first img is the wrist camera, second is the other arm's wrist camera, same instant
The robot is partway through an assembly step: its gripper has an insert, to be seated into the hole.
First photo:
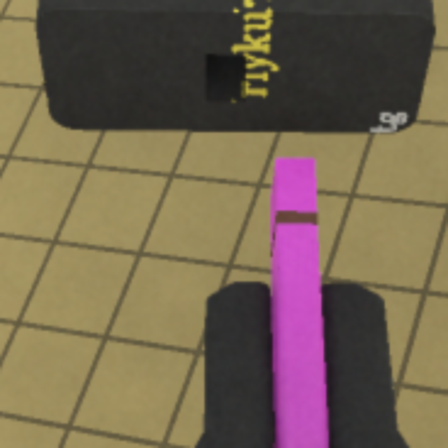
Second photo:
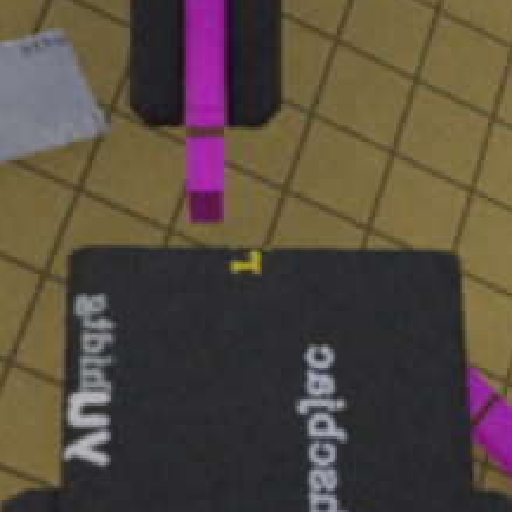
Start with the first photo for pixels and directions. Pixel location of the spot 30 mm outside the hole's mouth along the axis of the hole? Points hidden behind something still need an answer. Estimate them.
(225, 324)

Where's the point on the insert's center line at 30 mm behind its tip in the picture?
(299, 443)

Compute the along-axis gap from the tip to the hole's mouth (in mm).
12 mm

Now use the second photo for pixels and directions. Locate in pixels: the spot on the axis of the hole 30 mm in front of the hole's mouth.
(266, 61)

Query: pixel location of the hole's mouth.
(269, 293)

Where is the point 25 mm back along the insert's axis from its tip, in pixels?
(206, 21)

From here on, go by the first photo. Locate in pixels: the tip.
(292, 178)

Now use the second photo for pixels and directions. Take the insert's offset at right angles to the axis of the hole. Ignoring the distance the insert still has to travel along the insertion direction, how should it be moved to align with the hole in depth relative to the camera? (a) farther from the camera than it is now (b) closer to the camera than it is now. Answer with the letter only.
b

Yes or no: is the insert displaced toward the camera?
No

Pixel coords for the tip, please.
(206, 207)

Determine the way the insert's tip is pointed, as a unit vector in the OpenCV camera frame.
[0.01, 0.95, -0.30]

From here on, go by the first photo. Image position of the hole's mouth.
(225, 78)

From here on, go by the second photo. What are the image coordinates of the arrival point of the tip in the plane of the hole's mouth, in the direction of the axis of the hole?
(206, 300)

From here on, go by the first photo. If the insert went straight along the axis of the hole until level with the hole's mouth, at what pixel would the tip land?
(289, 89)

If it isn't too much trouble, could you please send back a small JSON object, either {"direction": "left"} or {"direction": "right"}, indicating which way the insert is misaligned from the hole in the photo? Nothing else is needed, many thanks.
{"direction": "right"}

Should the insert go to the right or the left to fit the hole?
It should go to the left.
